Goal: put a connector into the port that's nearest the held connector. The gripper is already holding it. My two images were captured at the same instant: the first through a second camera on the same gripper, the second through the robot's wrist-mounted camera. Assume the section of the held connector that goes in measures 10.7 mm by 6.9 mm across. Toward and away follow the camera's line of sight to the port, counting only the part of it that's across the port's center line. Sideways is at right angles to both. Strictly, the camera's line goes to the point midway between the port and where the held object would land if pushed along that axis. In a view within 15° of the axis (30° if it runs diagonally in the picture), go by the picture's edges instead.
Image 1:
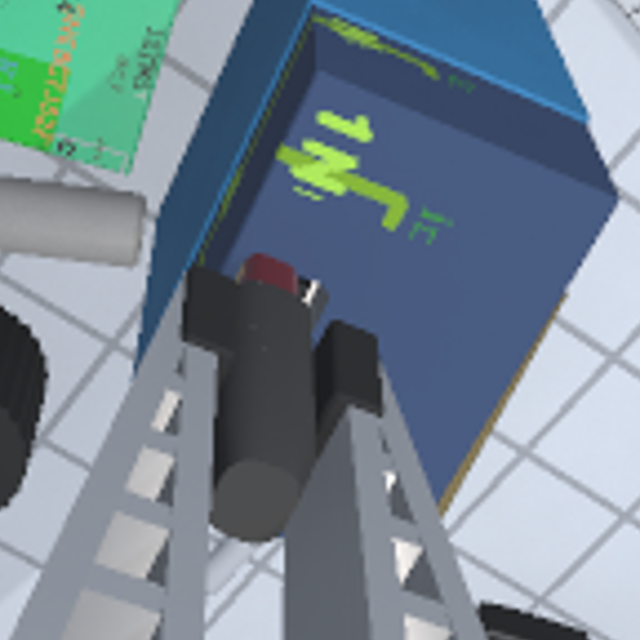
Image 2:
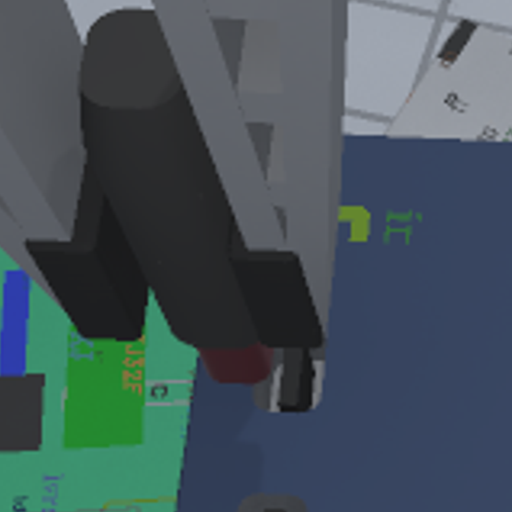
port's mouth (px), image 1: x=288, y=315
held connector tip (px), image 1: x=258, y=294
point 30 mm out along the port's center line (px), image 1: x=290, y=447
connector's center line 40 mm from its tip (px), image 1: x=254, y=478
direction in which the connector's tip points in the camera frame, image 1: [0.00, -0.50, 0.87]
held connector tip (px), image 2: x=243, y=340
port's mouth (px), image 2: x=290, y=365
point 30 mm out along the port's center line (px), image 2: x=235, y=201
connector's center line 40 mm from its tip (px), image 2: x=148, y=94
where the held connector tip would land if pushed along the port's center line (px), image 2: x=245, y=347
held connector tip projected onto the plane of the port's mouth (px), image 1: x=258, y=288
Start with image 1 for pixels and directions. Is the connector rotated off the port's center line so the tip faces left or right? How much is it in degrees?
0.0 deg
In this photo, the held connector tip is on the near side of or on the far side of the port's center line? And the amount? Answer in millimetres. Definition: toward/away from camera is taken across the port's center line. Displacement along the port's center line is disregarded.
near side, 3.8 mm
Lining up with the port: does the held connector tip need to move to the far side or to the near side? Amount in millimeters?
far side, 3.8 mm
